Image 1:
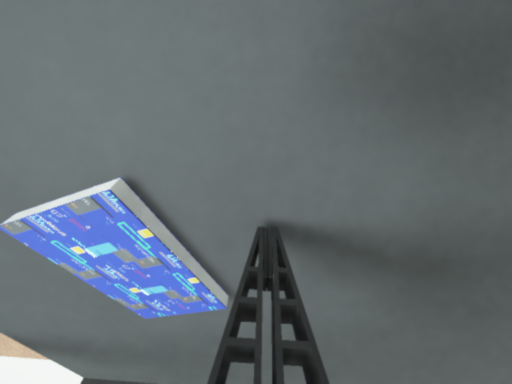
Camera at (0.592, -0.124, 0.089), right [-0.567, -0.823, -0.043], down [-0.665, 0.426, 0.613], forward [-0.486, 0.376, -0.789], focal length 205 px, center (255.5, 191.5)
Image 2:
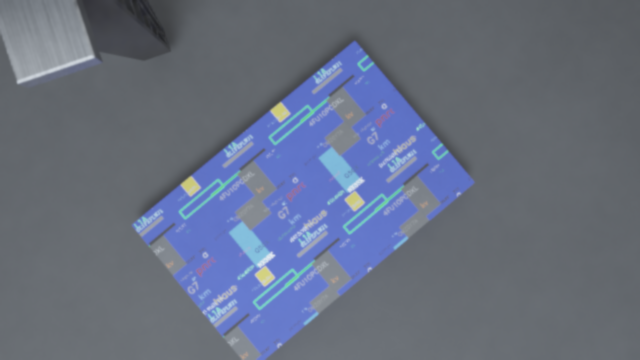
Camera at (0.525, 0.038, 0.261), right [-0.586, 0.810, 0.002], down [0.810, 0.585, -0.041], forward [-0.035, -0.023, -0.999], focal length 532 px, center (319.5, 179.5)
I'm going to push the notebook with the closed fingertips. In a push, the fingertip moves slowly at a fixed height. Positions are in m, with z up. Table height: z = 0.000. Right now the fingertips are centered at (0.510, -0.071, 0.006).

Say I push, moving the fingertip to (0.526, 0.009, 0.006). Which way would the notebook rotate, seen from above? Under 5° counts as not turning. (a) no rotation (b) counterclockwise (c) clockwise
a

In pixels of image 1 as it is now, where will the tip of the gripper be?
(160, 260)

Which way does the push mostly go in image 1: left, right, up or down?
left

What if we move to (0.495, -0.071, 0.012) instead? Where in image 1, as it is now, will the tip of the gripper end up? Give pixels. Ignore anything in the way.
(280, 255)

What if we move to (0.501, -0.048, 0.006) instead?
(245, 254)

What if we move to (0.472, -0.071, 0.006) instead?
(296, 265)
